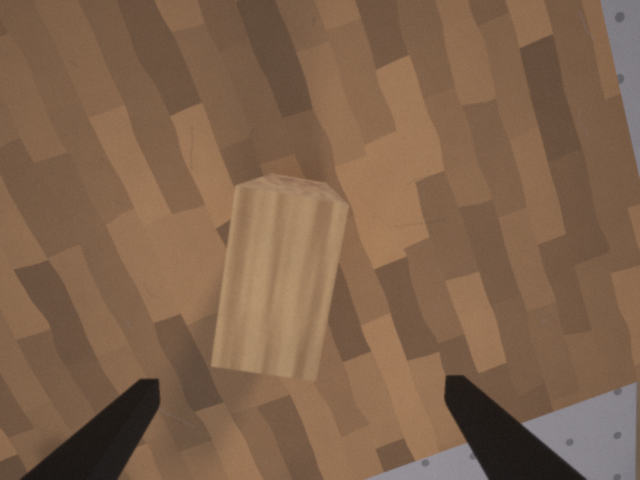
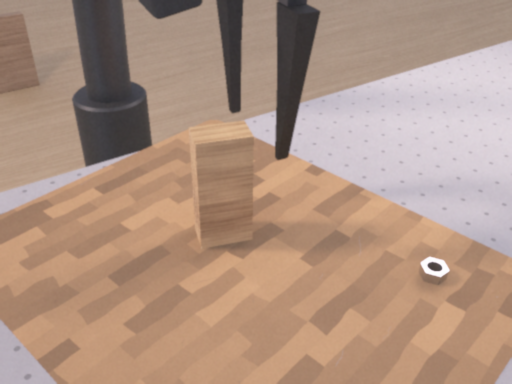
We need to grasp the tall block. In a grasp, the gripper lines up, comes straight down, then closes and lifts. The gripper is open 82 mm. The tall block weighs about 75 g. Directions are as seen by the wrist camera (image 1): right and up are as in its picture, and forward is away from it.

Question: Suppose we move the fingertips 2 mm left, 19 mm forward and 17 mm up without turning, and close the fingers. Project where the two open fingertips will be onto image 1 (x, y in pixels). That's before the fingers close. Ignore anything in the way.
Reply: [177, 317] and [422, 316]

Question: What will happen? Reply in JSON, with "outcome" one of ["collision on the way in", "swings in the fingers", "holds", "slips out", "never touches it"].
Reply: {"outcome": "holds"}
